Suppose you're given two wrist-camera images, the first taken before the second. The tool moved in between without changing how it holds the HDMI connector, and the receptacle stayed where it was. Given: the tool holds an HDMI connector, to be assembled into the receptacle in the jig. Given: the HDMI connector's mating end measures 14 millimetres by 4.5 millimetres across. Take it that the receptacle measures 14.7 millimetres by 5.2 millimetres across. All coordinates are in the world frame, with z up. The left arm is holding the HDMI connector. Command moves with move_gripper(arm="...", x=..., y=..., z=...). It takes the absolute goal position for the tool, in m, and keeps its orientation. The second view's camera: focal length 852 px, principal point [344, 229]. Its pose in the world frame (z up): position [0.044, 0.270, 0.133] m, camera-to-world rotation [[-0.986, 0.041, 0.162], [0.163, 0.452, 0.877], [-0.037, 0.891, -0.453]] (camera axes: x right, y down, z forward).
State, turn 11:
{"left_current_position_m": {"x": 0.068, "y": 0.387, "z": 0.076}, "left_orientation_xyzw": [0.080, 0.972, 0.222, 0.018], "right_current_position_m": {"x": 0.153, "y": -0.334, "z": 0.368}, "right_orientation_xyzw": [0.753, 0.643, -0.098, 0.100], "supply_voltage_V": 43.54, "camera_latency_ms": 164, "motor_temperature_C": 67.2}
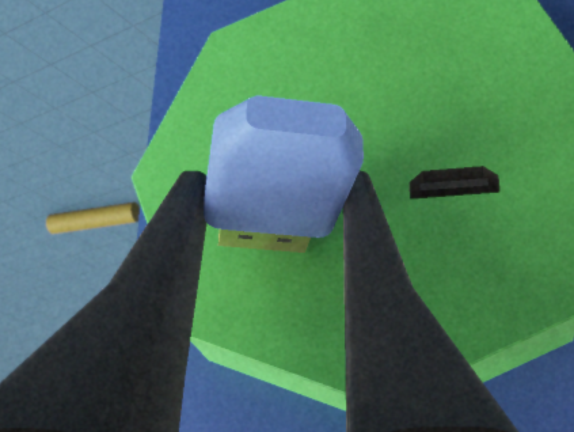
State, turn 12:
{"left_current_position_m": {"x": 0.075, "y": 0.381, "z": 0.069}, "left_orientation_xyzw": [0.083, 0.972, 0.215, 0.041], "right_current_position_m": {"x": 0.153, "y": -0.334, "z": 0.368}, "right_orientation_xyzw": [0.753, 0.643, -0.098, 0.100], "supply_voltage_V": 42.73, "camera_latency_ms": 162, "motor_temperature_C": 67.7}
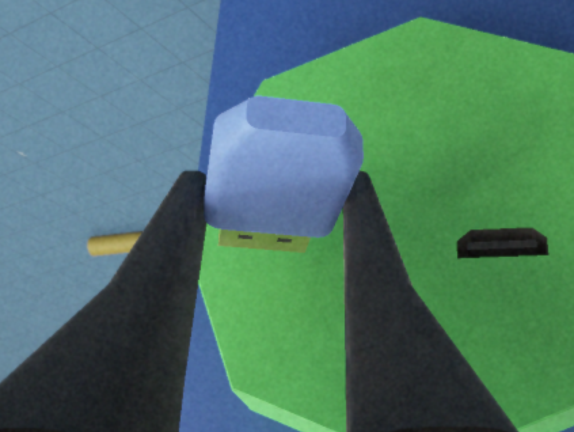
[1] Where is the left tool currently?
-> {"x": 0.075, "y": 0.381, "z": 0.069}

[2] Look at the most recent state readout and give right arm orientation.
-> [0.753, 0.643, -0.098, 0.100]
